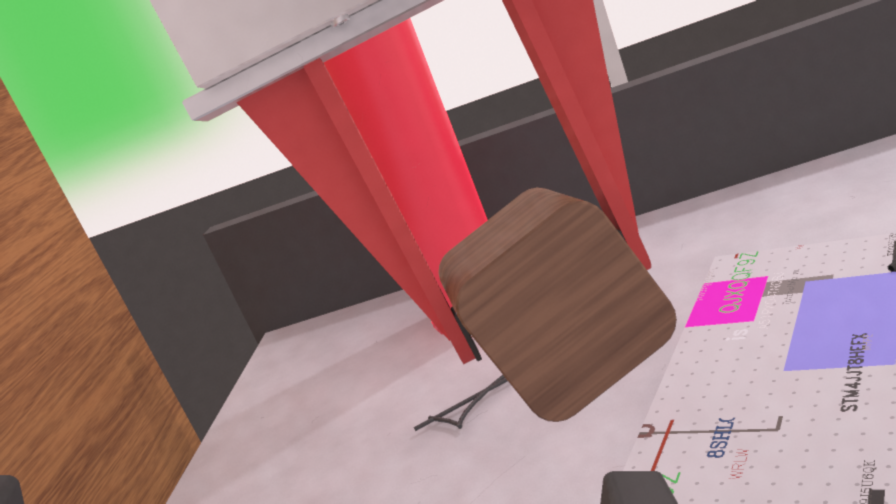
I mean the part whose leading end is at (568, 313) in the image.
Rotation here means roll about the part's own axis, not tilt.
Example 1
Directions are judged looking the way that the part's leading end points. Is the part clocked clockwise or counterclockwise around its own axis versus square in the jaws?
Clockwise

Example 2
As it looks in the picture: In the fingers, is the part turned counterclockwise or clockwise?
Counterclockwise

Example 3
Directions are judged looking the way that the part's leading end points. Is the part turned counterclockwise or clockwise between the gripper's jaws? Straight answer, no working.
Clockwise
